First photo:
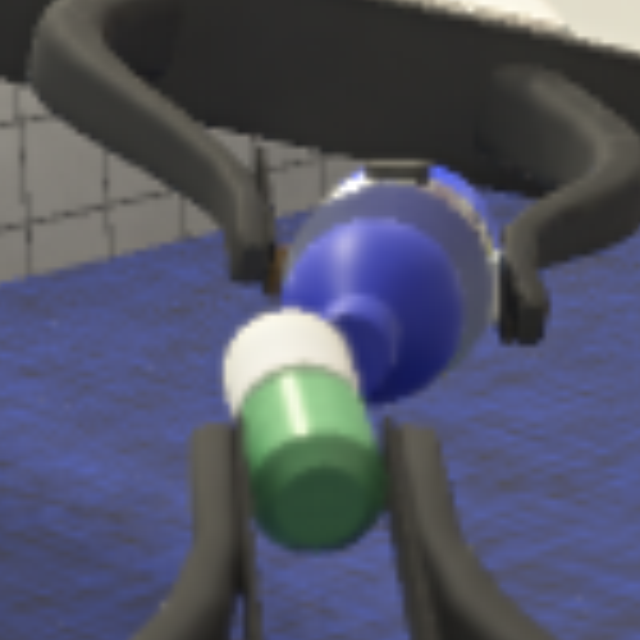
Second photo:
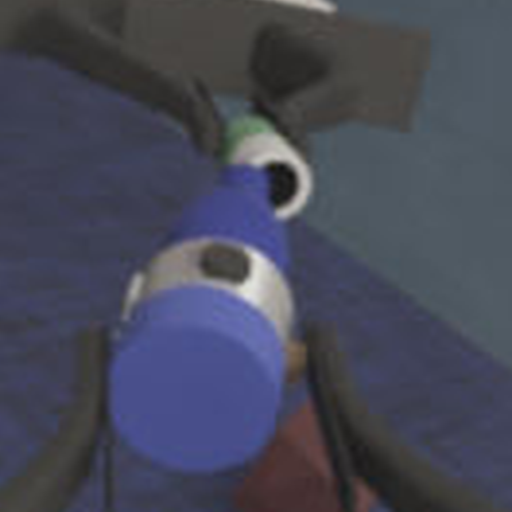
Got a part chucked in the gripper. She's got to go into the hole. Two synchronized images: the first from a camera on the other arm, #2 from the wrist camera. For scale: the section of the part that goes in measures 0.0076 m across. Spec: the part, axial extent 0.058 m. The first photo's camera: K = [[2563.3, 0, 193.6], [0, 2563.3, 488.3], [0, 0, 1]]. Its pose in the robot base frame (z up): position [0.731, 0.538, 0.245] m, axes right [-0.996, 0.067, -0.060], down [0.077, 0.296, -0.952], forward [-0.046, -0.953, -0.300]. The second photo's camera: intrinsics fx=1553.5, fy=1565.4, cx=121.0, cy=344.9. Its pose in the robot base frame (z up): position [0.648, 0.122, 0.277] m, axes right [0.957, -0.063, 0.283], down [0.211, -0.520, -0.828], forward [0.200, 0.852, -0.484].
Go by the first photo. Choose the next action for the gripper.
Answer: Swing the part's back end 9 deg to the left and 18 deg nearer to the camera, pivoting on its tip. Move the part 5 mm to the left and 2 mm nearer to the camera. Then guide it straight in.
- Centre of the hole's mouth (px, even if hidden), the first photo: (286, 369)
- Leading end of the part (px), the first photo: (347, 357)
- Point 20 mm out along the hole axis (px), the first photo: (262, 274)
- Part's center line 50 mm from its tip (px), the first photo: (398, 268)
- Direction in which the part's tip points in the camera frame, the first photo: [-0.16, 0.23, -0.96]
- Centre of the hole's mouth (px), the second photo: (275, 185)
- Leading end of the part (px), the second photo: (244, 184)
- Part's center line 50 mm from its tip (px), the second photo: (199, 365)
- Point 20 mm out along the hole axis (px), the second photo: (304, 223)
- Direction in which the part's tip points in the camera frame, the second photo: [0.17, -0.52, 0.83]
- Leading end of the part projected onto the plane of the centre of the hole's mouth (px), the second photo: (240, 180)
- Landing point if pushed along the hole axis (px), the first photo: (350, 370)
